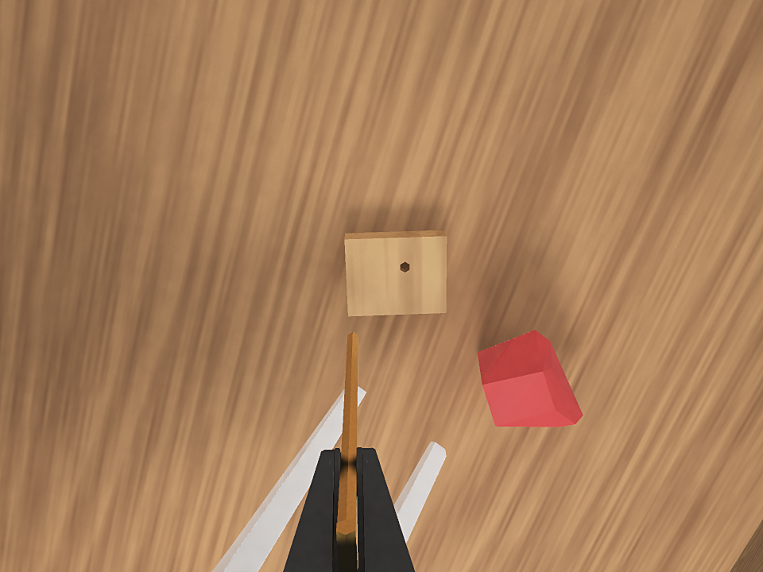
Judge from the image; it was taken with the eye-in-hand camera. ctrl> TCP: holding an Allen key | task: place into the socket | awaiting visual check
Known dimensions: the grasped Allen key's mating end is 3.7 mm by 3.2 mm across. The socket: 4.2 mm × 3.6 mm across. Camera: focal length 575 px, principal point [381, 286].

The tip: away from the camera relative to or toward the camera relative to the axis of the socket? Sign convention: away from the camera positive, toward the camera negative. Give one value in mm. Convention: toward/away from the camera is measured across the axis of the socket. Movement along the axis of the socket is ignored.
7.0

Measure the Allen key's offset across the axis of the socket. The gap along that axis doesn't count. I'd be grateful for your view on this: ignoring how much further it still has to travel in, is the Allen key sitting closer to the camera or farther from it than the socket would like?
farther

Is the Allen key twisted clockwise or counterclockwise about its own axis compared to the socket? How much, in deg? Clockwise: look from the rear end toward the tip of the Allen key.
0 degrees
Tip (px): [353, 337]
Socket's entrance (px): [405, 267]
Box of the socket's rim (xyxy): [400, 262, 409, 272]
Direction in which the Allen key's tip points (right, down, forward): [-0.03, -0.31, 0.95]
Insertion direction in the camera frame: [-0.03, -0.32, 0.95]
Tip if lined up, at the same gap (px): [415, 309]
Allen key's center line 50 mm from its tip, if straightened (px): [349, 428]
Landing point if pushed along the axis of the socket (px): [354, 289]
